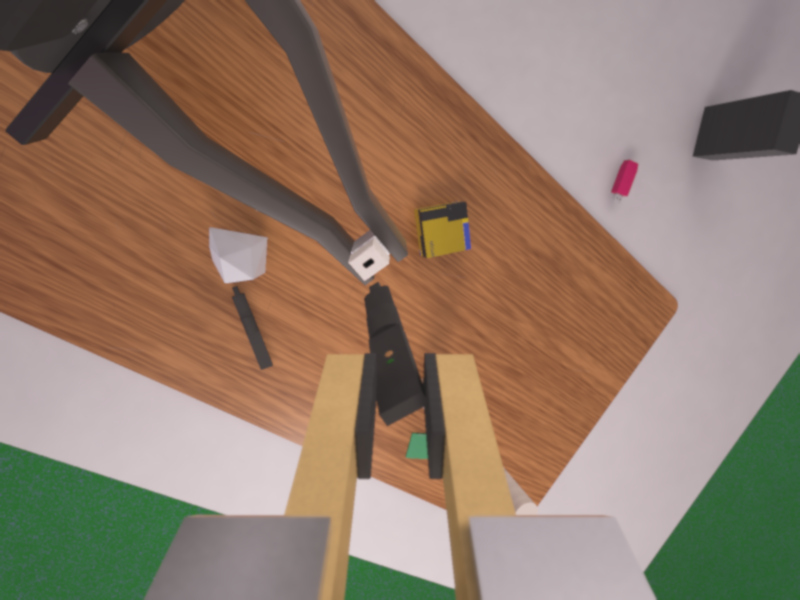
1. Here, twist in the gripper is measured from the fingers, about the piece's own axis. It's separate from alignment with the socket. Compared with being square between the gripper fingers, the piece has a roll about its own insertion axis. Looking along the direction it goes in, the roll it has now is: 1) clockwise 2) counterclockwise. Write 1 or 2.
2
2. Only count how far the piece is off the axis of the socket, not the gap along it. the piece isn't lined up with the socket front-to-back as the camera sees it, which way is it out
back, away from the camera
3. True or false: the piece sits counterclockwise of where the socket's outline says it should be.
False.
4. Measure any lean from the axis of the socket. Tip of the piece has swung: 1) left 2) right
1
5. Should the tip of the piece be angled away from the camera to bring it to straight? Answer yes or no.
no
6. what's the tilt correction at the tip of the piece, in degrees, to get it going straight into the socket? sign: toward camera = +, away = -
+5.9°
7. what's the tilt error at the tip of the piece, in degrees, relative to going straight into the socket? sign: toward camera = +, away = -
-5.9°
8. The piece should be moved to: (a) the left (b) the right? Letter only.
a
